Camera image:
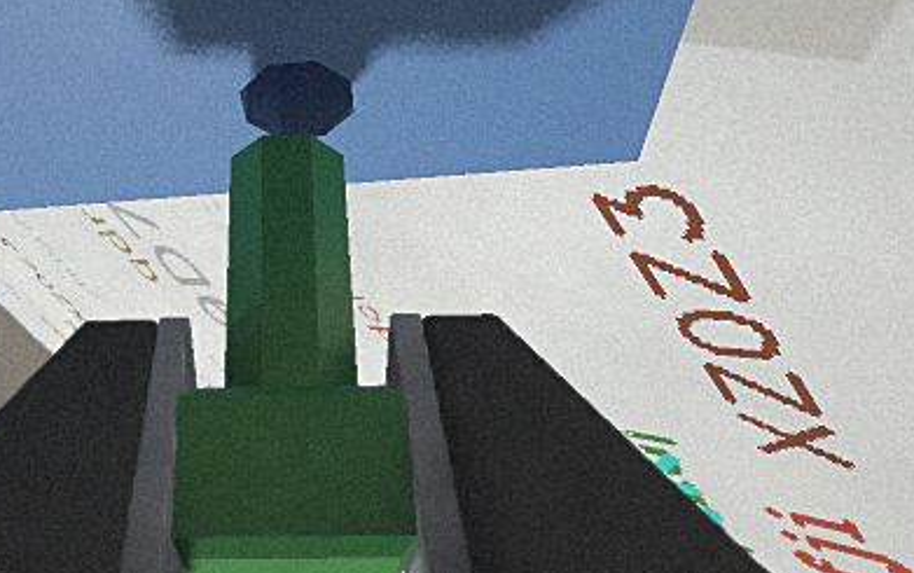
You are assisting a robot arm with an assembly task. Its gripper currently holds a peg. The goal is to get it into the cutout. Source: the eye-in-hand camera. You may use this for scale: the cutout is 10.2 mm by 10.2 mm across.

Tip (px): [287, 167]
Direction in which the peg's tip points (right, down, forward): [0.00, -0.83, 0.56]
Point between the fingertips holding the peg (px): [290, 363]
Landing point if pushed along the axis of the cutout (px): [285, 93]
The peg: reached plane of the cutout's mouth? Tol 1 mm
No
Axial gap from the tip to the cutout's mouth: 9 mm
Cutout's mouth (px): [297, 102]
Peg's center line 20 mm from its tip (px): [290, 381]
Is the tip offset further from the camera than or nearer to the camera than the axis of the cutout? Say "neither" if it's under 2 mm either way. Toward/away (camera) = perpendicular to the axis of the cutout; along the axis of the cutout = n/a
neither
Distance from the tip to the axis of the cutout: 2 mm
